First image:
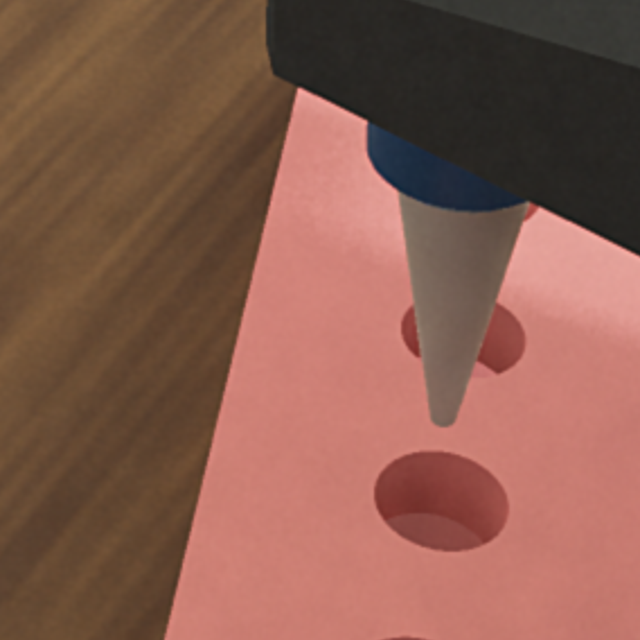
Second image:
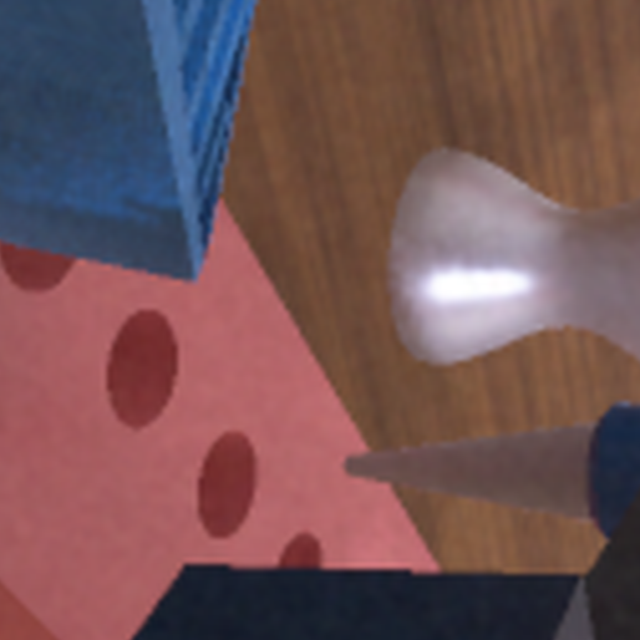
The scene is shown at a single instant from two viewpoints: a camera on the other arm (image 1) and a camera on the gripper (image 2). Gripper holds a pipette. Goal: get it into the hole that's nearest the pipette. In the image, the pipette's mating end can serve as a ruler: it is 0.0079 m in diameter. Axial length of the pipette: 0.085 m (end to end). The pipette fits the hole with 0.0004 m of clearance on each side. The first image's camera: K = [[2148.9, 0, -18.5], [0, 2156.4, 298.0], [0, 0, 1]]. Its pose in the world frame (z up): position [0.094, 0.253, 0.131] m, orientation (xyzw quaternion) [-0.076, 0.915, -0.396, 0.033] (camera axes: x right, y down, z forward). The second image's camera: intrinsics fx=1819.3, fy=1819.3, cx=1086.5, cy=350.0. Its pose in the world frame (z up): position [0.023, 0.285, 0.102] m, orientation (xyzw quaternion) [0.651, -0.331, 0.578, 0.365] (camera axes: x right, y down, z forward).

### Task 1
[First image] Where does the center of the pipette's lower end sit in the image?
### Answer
[443, 417]
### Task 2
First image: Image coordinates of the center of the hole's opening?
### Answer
[441, 500]
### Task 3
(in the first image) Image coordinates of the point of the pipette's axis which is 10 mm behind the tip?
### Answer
[454, 295]
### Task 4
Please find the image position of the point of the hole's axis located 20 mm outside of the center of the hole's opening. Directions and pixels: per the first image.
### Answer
[491, 271]
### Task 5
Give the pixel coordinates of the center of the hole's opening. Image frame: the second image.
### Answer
[227, 484]
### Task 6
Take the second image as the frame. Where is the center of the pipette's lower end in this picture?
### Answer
[348, 465]
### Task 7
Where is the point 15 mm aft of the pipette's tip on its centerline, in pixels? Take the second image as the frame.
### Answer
[540, 470]
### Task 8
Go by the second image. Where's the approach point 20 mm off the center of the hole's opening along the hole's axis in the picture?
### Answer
[474, 509]
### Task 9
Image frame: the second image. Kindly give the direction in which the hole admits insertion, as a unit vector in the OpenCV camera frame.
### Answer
[-0.99, -0.09, 0.07]
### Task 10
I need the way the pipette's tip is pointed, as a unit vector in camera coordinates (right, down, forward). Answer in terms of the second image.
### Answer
[-1.00, -0.03, 0.02]
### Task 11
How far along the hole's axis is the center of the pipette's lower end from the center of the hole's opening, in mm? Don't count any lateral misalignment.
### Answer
10 mm
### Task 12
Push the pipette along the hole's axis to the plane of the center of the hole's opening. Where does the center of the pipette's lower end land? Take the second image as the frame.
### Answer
[218, 452]
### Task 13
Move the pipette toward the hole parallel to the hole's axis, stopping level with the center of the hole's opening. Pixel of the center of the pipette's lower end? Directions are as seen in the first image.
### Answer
[419, 531]
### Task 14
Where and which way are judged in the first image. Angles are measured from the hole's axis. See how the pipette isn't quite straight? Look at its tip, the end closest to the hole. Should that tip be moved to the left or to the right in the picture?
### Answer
Left
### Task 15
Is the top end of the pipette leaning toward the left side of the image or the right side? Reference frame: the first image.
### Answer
Left side
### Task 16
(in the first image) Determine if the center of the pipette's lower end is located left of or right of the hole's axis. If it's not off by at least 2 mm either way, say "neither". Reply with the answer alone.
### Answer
neither
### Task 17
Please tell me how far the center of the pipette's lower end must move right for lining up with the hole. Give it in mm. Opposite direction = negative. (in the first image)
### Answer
+1
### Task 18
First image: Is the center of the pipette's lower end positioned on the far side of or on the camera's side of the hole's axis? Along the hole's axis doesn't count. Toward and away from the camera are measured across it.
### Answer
camera's side
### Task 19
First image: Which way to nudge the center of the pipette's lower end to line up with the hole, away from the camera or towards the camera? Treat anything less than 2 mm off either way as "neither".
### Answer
away
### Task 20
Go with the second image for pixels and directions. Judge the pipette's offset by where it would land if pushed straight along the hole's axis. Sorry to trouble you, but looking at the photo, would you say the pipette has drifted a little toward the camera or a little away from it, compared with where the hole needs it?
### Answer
toward
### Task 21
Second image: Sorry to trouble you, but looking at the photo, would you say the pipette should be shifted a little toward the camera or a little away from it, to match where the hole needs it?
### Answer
away
